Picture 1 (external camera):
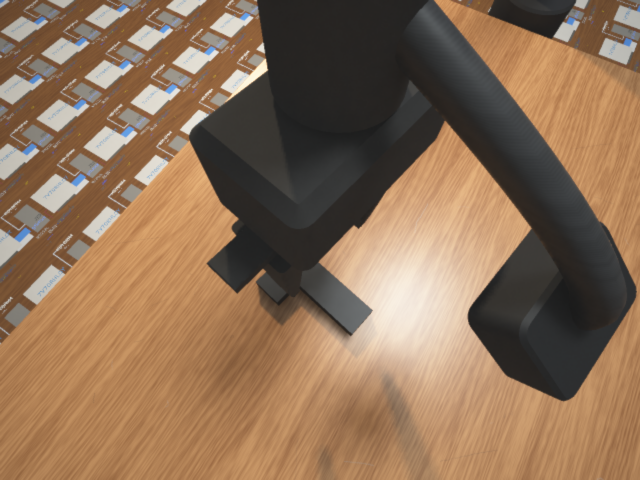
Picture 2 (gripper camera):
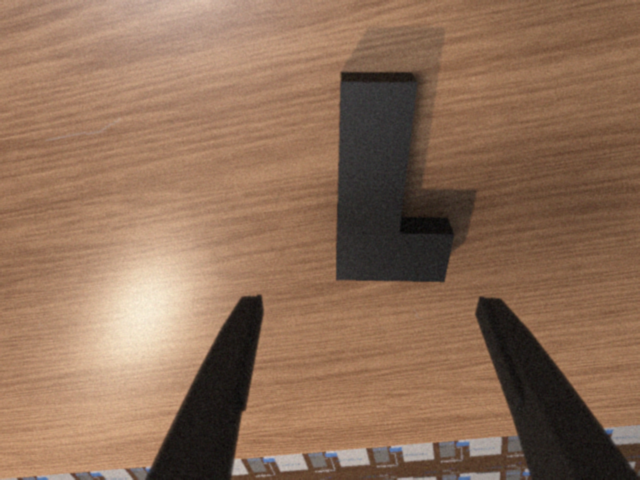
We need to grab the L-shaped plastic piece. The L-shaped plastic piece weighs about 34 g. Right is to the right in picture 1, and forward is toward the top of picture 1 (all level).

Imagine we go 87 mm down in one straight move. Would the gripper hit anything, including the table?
Yes
